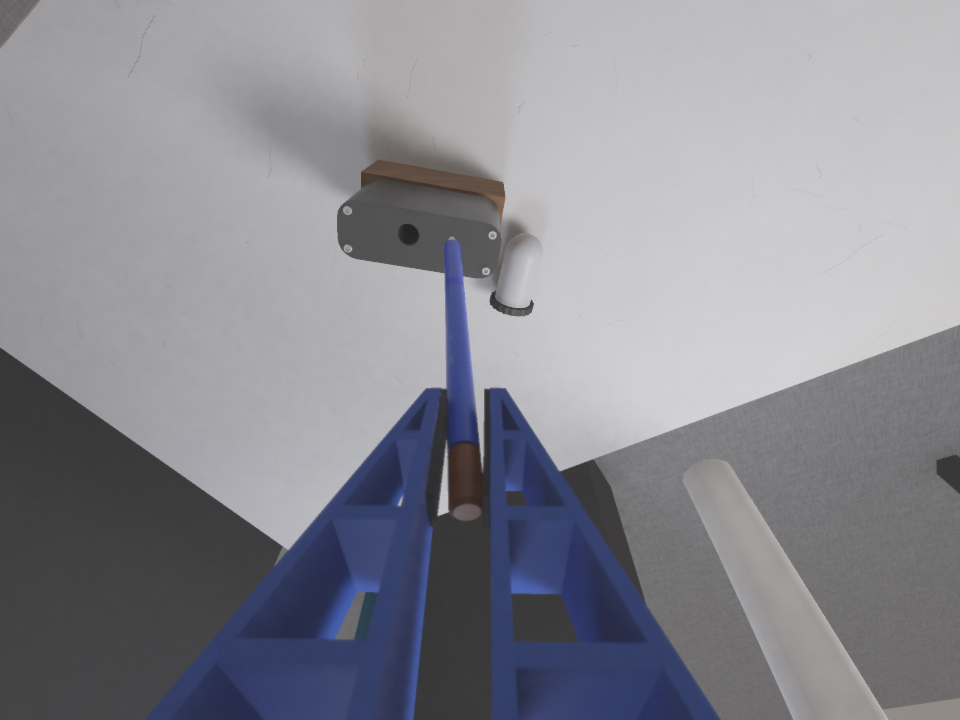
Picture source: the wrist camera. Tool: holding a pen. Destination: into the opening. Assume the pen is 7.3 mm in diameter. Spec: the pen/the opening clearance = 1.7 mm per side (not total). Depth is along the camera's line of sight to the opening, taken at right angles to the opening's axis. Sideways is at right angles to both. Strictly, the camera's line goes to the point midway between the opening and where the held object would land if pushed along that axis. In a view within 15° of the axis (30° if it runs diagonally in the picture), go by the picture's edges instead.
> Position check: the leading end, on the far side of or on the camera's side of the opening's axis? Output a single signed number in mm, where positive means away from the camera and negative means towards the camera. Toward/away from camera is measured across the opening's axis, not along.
-14
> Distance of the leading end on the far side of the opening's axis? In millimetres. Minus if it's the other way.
-14
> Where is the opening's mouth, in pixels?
(407, 234)
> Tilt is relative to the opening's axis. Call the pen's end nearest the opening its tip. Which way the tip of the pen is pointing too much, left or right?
It points too much to the left.
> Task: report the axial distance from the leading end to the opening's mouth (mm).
15
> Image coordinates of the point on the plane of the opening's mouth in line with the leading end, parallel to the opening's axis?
(453, 226)
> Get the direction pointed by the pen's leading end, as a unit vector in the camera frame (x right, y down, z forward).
[-0.07, -0.59, 0.81]
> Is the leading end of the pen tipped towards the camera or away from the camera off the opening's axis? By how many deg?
0°
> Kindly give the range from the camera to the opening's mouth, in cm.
22.7 cm
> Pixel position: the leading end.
(451, 235)
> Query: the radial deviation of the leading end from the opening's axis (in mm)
24
